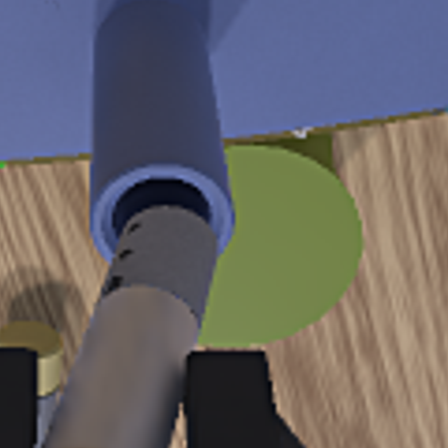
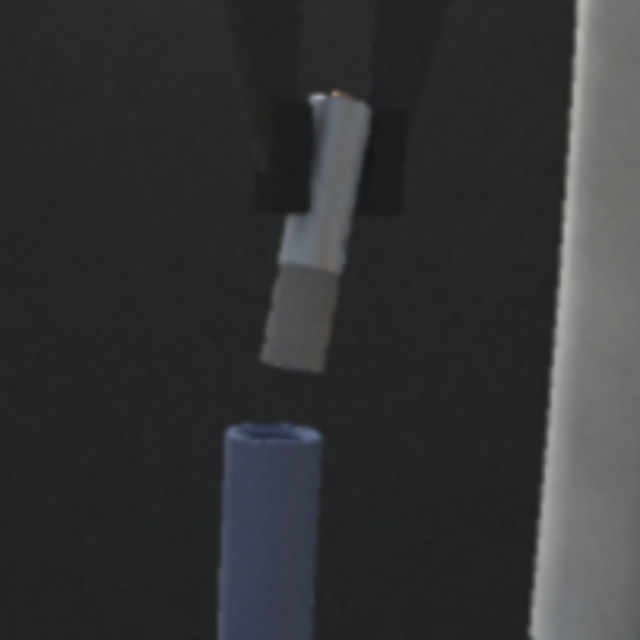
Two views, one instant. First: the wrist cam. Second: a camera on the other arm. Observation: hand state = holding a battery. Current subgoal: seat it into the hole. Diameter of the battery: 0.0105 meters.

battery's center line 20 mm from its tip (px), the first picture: (138, 347)
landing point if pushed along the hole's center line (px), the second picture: (287, 437)
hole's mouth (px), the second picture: (273, 433)
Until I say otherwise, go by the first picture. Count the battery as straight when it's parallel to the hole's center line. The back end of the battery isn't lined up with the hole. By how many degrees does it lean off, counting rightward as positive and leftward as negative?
-10°
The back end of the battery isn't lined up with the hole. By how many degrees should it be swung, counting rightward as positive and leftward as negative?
+10°
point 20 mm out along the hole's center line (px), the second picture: (279, 316)
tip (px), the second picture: (291, 367)
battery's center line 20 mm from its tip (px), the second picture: (313, 248)
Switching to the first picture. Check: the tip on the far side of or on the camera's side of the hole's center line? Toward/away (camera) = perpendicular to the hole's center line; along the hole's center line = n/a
camera's side
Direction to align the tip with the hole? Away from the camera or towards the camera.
away
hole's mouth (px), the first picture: (162, 223)
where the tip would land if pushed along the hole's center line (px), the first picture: (165, 193)
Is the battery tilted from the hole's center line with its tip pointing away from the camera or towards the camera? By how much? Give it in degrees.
away, 1°
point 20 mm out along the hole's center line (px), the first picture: (168, 317)
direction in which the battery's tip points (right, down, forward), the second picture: [-0.19, 0.98, 0.10]
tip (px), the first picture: (169, 245)
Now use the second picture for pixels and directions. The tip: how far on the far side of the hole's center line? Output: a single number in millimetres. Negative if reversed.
-3.4
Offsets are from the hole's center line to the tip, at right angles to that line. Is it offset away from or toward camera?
Toward
